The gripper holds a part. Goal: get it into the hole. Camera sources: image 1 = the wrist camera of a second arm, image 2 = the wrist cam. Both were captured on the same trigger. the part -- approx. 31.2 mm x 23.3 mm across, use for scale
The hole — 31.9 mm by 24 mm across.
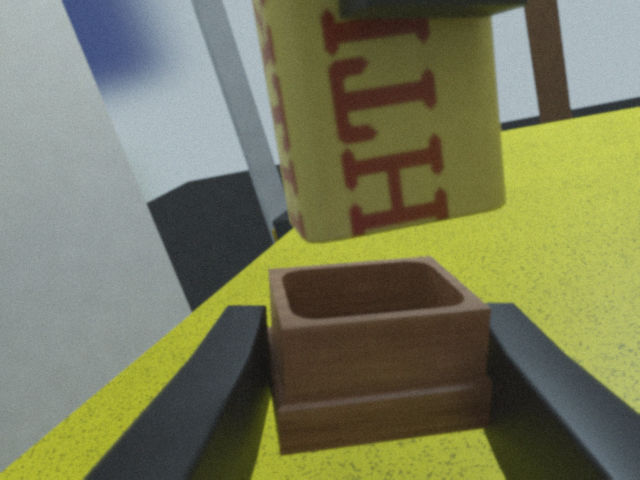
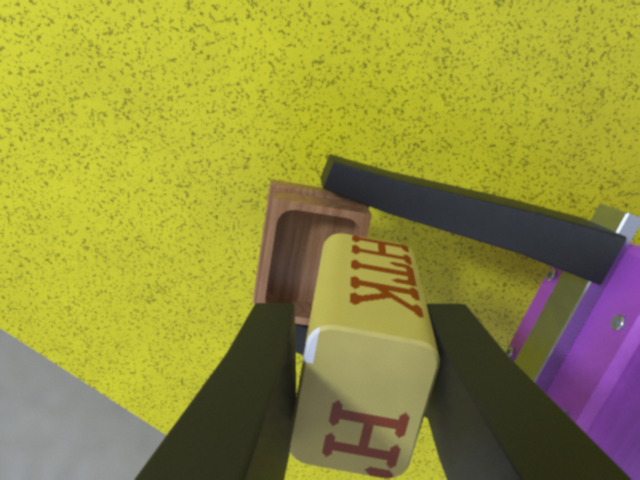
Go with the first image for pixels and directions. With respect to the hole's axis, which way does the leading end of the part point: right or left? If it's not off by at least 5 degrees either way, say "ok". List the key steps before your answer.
Leading end at x=390, y=215
20 mm back along its center line: x=374, y=87
If it were straight, that would be at x=393, y=85
The difference has a component of 19.2 px left
At about 6.67 px/mm, that's 19.2 / 6.67 = 2.9 mm
Its rear end leans asin(2.9 / 20) = 8° that way, so its leading end points right
Answer: right
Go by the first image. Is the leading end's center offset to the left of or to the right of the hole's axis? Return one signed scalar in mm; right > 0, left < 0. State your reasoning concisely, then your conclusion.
Leading end at x=390, y=215, hole at x=368, y=286
Gap along the axis ≈ 17.2 mm
Pushed straight in, it lands at x=388, y=312
Its miss has a component of 21.0 px right
Scale that way ≈ 5.54 px/mm
Offset = 21.0 / 5.54 = 3.8 mm
Answer: 3.8
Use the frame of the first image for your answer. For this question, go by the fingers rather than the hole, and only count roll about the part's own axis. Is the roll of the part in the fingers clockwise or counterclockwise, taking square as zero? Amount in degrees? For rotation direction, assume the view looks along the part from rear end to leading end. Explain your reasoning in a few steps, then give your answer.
Across its leading end, its midline runs from x=299, y=232 to x=478, y=198
Square in the fingers, that would run from x=303, y=235 to x=470, y=197
So it's rolled about 10° clockwise
Answer: 10 degrees clockwise
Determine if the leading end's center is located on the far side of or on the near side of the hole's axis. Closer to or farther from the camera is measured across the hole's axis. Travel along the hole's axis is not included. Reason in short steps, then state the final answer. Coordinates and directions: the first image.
The first image: leading end at x=390, y=215, hole at x=368, y=286
The second image: leading end at x=360, y=293, hole at x=311, y=267
Let g be the gap along the axis, d the offset away from the first image's camera, and s the offset to the right in the first image
s ≈ 3.8 mm
In the first image it looks 11.5 mm out along the axis: 0.92 g + 0.38 d - 0.01 s = 11.5
In the second image it looks 11.6 mm across the axis (right is positive): -0.84 d + 0.54 s = 11.6
Solving: g = 17.2 mm, d = -11.4 mm
Answer: near side
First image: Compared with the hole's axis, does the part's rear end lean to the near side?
no
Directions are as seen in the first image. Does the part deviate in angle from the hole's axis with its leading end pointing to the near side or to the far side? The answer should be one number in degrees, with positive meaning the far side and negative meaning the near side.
-4
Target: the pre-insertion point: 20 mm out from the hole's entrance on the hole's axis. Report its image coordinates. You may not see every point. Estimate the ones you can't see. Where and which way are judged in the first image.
x=368, y=183
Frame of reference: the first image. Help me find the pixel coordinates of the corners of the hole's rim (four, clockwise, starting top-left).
x=279, y=271, x=425, y=259, x=473, y=304, x=293, y=321
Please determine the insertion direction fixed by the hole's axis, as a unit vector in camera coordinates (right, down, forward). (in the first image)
[0.02, 0.95, 0.31]
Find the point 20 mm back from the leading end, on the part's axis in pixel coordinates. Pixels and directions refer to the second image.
x=360, y=333
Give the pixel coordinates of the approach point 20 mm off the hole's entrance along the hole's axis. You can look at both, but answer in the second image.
x=315, y=292
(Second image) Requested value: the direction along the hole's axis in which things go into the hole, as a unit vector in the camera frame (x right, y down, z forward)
[-0.05, -0.27, 0.96]
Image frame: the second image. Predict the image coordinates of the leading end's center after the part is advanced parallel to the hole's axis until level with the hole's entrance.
x=352, y=271
